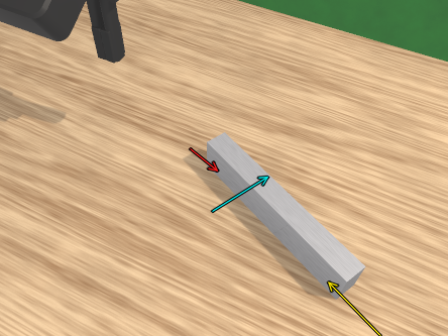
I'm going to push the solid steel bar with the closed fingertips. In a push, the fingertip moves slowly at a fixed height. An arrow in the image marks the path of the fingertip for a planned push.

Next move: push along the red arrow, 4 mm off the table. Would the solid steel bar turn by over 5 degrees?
No
